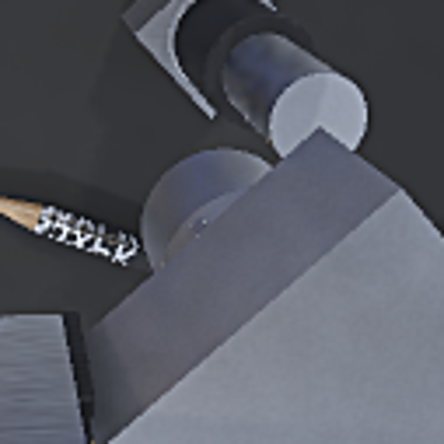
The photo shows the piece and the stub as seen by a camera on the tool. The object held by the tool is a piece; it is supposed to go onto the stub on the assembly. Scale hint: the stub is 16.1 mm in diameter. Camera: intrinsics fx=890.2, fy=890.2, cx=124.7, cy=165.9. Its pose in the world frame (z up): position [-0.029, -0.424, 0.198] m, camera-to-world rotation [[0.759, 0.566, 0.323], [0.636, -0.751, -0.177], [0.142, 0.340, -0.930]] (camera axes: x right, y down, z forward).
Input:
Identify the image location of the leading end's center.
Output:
x=217, y=222
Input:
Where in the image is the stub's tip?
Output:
x=318, y=122
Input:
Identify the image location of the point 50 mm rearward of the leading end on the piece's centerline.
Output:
x=330, y=394
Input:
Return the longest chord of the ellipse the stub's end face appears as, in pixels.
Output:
102 px
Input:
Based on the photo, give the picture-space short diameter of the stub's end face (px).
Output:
90 px
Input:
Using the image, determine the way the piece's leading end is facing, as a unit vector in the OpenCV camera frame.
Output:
[-0.14, -0.31, 0.94]
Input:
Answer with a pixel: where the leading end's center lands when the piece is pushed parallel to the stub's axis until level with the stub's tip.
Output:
x=212, y=214
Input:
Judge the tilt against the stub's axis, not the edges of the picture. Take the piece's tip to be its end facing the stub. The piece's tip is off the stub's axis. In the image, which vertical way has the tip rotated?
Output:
Down
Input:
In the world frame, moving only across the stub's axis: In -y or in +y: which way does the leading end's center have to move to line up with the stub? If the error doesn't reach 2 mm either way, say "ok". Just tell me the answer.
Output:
+y
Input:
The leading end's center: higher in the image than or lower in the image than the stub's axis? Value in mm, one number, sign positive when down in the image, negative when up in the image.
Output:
+15
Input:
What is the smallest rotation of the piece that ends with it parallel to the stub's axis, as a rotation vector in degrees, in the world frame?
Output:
[2, 1, 0]
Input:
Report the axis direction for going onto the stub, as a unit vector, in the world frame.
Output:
[0.00, 0.00, -1.00]
